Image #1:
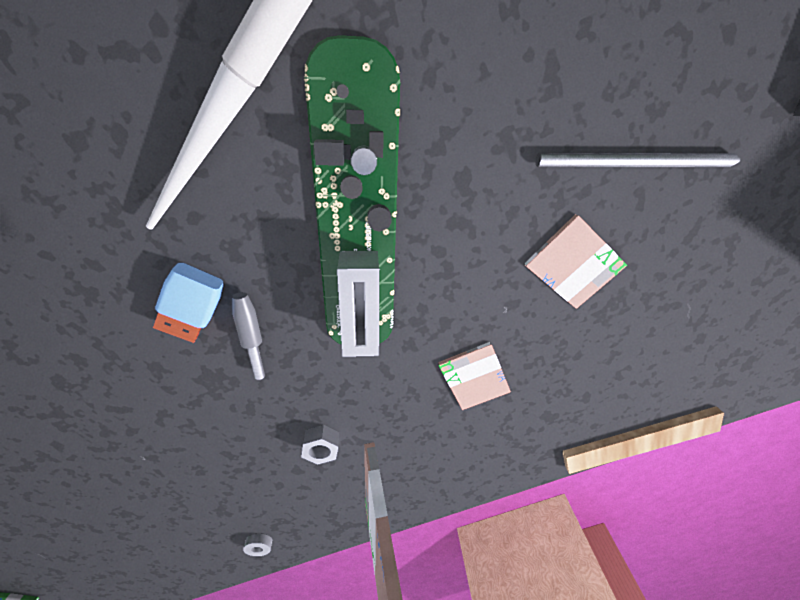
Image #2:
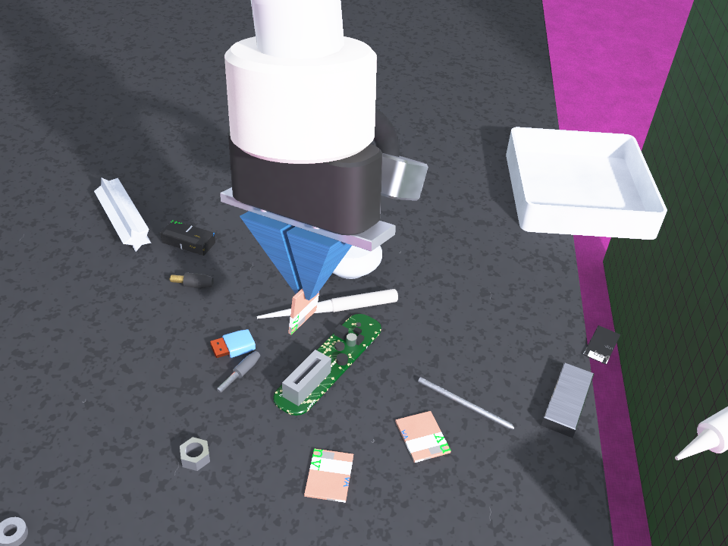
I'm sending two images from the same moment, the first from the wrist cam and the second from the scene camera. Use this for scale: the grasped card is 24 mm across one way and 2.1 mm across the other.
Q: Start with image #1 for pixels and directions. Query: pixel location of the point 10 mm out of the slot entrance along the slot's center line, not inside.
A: (359, 333)
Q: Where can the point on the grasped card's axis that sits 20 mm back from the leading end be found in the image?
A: (385, 582)
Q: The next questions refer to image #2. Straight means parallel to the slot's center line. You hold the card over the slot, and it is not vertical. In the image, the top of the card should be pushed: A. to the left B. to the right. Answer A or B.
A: A
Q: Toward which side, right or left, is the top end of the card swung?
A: right
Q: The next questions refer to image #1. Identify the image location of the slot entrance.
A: (359, 315)
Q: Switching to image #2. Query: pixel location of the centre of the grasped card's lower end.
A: (302, 321)
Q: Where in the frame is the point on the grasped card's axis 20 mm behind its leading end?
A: (305, 299)
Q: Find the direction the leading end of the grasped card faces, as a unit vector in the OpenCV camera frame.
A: [-0.15, 0.67, 0.72]
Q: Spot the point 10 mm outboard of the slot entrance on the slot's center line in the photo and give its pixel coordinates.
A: (307, 359)
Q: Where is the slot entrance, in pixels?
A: (307, 370)
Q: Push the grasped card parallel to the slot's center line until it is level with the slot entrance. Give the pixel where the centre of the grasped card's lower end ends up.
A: (302, 379)
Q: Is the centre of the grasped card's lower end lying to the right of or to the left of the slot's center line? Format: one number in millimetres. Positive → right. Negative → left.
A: -2.8
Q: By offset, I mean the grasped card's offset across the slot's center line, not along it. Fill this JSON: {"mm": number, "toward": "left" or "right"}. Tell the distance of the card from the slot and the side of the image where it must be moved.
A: {"mm": 2.8, "toward": "right"}
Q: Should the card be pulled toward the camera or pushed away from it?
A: pushed
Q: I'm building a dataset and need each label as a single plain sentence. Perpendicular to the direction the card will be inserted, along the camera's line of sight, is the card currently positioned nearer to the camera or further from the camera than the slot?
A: It is positioned nearer to the camera.
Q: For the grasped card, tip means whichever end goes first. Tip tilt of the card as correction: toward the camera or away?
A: As correction, the tip should be tilted 5.7° toward the camera.
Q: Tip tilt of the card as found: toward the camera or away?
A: As found, the tip is tilted 5.7° away from the camera.
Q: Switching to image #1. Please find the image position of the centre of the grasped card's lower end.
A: (369, 476)
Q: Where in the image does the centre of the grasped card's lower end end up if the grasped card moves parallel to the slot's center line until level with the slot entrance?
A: (367, 334)
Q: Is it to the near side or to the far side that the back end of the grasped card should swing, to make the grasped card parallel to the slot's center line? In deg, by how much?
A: near side, 1.3 deg
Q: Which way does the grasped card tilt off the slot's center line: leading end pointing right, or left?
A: left
